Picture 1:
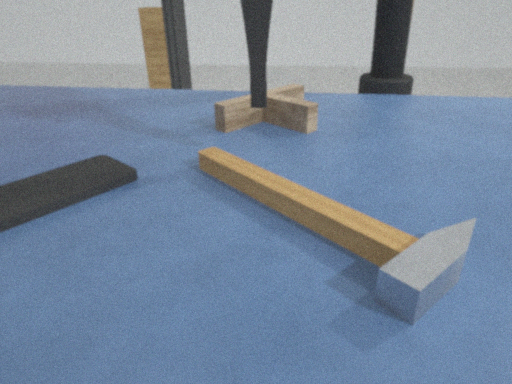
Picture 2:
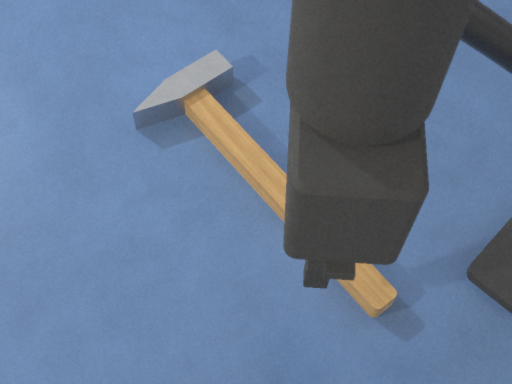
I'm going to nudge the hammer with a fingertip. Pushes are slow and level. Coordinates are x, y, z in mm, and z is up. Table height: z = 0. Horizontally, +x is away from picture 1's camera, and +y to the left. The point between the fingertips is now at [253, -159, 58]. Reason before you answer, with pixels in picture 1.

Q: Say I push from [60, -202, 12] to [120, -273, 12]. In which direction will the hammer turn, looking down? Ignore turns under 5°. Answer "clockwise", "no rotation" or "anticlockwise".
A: Center of mass: [403, 254]
Path: [341, 281] to [428, 221]
Looking along the push, its line passes 8 mm left of the center of mass.
Pushing on the left turns it clockwise.
Answer: clockwise
